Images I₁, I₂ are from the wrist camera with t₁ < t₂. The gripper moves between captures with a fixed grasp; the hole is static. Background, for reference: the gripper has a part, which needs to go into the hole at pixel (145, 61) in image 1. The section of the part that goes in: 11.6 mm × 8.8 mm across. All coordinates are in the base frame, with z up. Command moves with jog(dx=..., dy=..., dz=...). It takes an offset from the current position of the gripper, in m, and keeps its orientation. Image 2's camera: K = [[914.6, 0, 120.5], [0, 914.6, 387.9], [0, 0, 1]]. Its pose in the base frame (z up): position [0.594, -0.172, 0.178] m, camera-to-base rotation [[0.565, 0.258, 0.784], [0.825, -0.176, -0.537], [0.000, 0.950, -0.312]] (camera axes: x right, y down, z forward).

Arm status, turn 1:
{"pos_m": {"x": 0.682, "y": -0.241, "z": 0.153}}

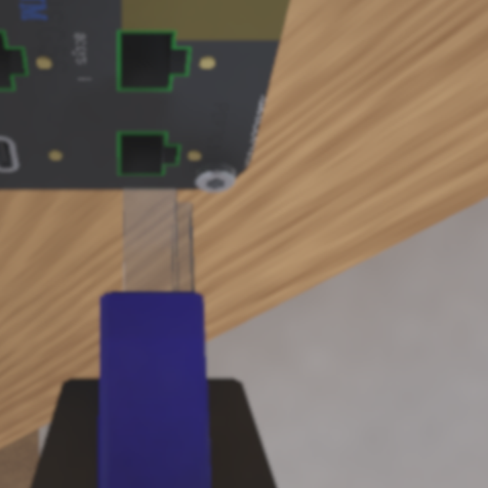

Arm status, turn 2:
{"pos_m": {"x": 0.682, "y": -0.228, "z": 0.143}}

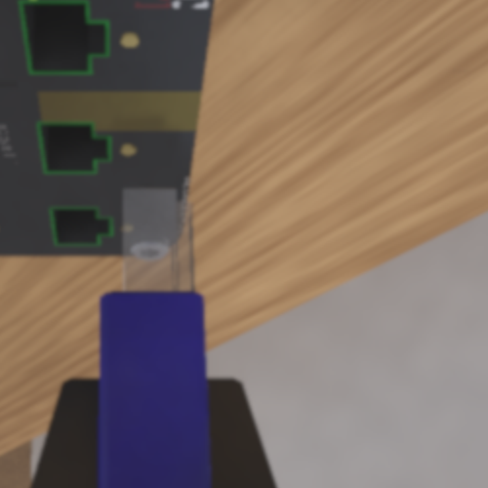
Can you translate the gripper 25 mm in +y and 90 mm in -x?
jog(dx=-0.090, dy=0.025, dz=0.000)
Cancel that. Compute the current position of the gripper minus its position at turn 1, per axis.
{"x": 0.000, "y": 0.013, "z": -0.010}
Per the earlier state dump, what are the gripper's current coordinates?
{"x": 0.682, "y": -0.228, "z": 0.143}
